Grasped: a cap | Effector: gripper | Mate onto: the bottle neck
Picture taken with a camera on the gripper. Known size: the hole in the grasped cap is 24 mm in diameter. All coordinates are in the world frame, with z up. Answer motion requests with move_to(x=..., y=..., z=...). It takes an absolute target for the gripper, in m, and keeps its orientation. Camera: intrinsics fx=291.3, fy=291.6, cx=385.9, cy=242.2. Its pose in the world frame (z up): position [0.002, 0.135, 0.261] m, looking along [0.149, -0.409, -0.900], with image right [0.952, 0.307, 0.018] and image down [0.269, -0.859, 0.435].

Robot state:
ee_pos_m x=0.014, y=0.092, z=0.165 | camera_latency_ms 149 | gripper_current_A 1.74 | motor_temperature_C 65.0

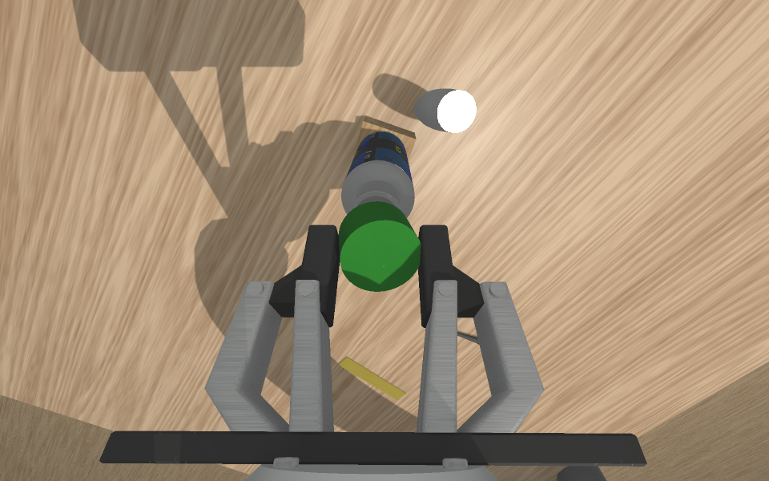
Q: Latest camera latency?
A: 149 ms

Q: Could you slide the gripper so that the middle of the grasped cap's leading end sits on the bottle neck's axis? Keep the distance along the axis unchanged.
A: move_to(x=0.014, y=0.092, z=0.165)
